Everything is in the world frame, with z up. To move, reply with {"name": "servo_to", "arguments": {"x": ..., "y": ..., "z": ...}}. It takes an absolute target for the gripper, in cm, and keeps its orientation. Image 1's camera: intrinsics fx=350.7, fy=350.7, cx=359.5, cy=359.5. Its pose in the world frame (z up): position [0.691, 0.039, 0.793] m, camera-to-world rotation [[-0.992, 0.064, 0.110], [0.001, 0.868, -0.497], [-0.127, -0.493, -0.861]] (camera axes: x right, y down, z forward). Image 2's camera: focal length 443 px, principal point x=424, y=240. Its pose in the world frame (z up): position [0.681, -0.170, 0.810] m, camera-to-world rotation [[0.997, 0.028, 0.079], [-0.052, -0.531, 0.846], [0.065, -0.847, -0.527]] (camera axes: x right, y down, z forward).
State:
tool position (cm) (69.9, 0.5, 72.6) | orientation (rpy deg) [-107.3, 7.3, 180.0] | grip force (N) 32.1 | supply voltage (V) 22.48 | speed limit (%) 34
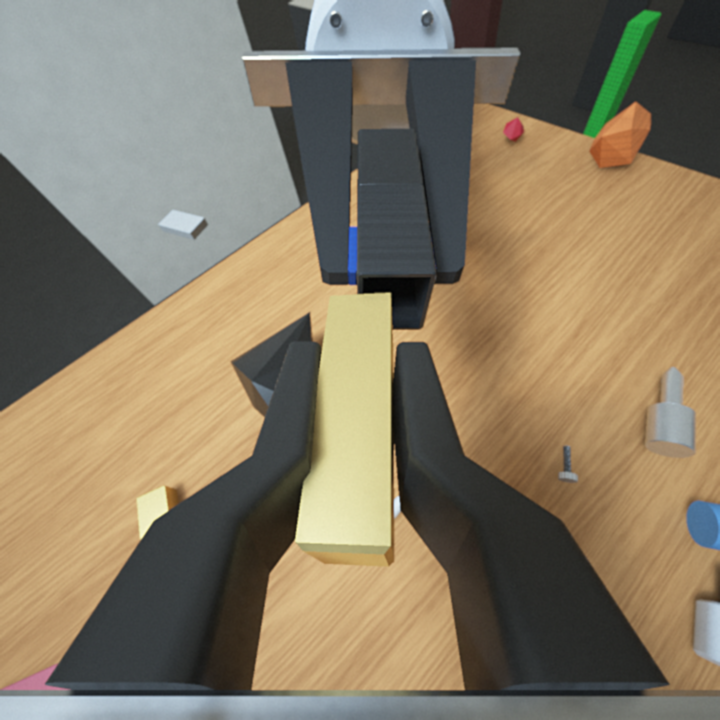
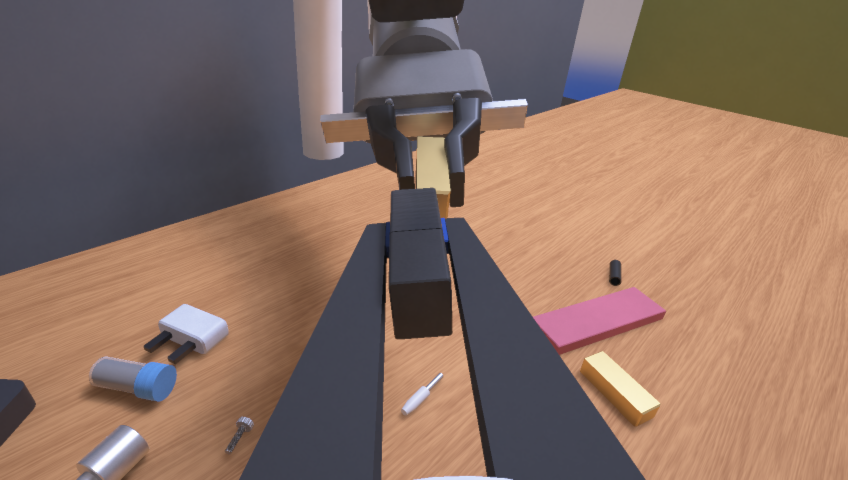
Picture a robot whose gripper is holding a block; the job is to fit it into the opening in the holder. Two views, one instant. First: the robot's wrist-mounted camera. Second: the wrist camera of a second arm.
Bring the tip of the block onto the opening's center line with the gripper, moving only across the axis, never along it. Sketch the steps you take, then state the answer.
Now at (69.9, 0.5, 72.6)
Move by (-0.7, 0.0, 0.0)
x: 69.9 - 0.7 = 69.2
y: 0.5 + 0.0 = 0.5
z: 72.6 + 0.0 = 72.6
Answer: {"name": "servo_to", "arguments": {"x": 69.2, "y": 0.5, "z": 72.6}}
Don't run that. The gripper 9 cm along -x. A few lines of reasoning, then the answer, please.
Now at (69.9, 0.5, 72.6)
Move by (-9.0, 0.0, 0.0)
x: 69.9 - 9.0 = 60.9
y: 0.5 + 0.0 = 0.5
z: 72.6 + 0.0 = 72.6
Answer: {"name": "servo_to", "arguments": {"x": 60.9, "y": 0.5, "z": 72.6}}
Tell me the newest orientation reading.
[-107.3, 7.3, 180.0]
